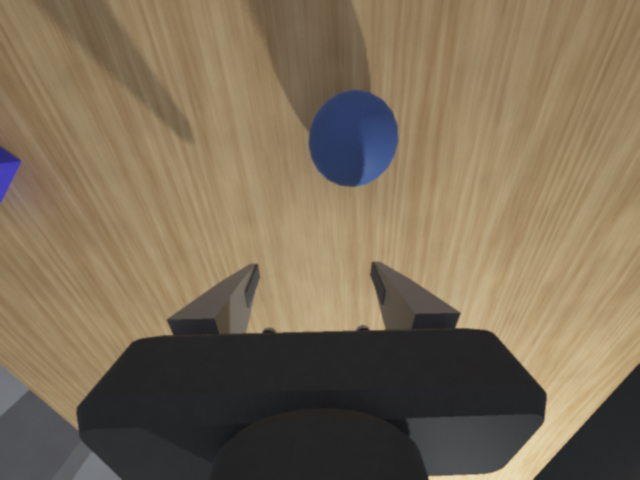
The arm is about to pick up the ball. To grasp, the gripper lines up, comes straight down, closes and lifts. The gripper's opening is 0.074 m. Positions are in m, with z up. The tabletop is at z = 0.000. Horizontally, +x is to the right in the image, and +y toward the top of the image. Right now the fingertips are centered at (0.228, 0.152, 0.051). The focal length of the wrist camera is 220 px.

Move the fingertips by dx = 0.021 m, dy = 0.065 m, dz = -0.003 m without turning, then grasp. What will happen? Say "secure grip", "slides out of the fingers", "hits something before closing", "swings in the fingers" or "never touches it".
slides out of the fingers

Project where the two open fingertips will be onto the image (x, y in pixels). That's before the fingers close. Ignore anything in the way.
(284, 167) and (419, 166)

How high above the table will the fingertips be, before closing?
0.048 m
